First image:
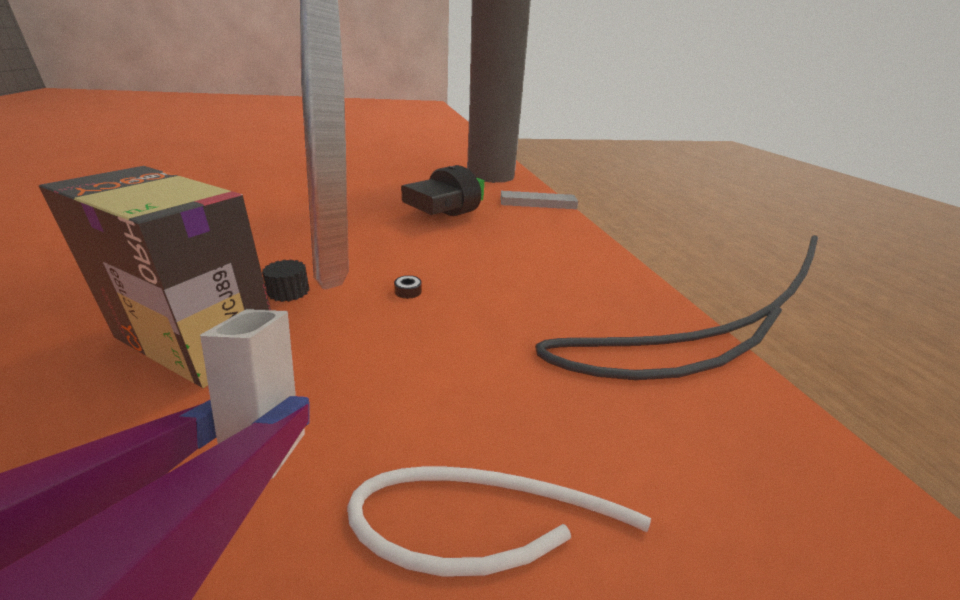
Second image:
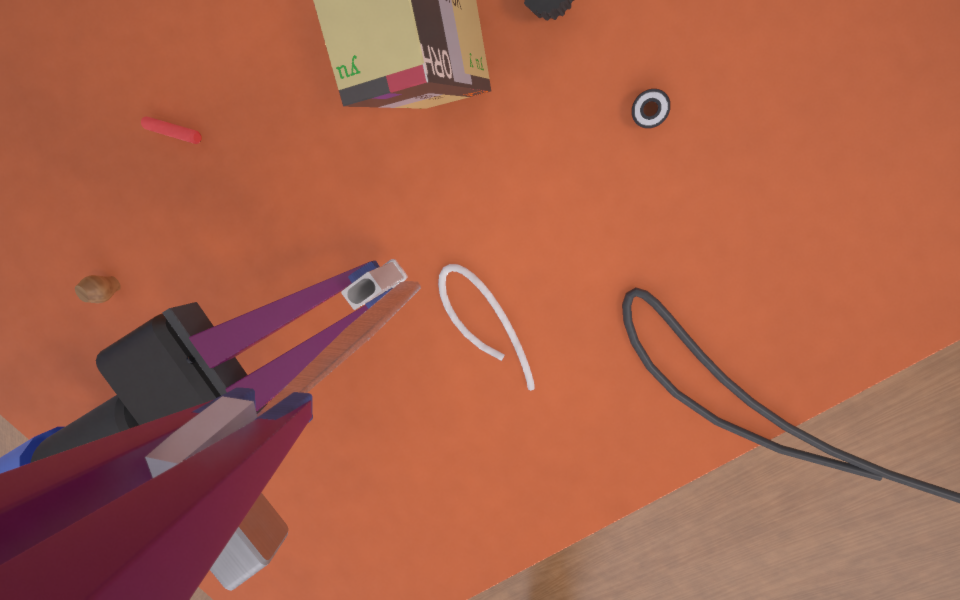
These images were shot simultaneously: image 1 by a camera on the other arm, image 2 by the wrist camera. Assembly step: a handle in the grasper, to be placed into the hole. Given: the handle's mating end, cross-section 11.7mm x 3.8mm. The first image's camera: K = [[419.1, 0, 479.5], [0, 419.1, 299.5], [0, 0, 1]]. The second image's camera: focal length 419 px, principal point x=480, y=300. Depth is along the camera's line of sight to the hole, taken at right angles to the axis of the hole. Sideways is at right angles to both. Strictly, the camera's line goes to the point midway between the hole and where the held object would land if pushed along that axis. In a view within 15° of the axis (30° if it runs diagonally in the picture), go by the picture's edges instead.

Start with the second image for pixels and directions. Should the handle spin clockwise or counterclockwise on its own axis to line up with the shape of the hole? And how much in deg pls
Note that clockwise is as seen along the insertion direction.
counterclockwise, 37°
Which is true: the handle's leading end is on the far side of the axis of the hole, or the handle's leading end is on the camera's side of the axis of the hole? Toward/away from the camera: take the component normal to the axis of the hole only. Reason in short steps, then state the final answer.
The second image: leading end at x=412, y=283, hole at x=361, y=291
The first image: leading end at x=332, y=286, hole at x=247, y=322
Let g be the gap along the axis, d the offset away from the second image's camera, and s the offset downward in the second image
s ≈ 9.6 mm
In the second image it looks -24.0 mm out along the axis: 0.45 g + 0.89 d - 0.04 s = -24.0
In the first image it looks 8.2 mm out along the axis: 0.95 g - 0.26 d - 0.19 s = 8.2
Solving: g = 2.9 mm, d = -28.0 mm
So: camera's side
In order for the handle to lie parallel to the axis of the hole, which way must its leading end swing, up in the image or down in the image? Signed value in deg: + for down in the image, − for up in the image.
5
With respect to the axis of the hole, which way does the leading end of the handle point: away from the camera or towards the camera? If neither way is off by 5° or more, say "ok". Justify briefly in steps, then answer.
If it were straight, the handle would be seen about 21° from end-on
It's seen about 30° from end-on
Its back end leans 30 - 21 = 9° away from the camera, so its leading end points towards the camera
So: towards
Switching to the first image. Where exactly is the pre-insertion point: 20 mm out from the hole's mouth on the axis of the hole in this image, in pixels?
x=237, y=244
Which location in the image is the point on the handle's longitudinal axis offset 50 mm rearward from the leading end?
x=324, y=112
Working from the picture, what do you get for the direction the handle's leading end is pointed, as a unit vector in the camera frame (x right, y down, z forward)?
[-0.11, 0.90, 0.43]
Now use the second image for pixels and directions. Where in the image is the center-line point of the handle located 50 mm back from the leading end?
x=366, y=325
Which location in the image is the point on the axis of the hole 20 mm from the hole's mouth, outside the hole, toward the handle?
x=343, y=300
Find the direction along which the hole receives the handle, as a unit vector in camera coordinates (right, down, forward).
[0.14, -0.23, 0.96]
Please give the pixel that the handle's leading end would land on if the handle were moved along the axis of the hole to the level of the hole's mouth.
x=414, y=282
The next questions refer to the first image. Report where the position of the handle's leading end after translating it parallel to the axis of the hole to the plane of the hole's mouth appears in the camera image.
x=332, y=295
